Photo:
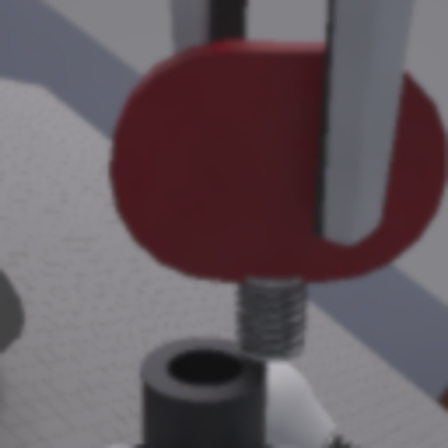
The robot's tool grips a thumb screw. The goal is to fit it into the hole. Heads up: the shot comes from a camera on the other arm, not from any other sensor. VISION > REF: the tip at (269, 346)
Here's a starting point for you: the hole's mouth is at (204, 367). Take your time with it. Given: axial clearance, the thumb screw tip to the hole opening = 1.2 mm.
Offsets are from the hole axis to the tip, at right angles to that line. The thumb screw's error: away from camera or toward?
Away from the camera.
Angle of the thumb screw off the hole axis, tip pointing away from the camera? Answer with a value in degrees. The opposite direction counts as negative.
0
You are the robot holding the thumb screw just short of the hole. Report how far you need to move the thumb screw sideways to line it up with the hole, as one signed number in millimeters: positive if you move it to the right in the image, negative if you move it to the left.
-8.7 mm
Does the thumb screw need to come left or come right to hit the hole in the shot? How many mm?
Left, 8.7 mm
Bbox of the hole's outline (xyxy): [165, 348, 243, 387]
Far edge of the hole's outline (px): (206, 348)
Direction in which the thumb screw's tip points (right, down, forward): [-0.01, 0.87, 0.49]
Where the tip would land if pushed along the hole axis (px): (268, 354)
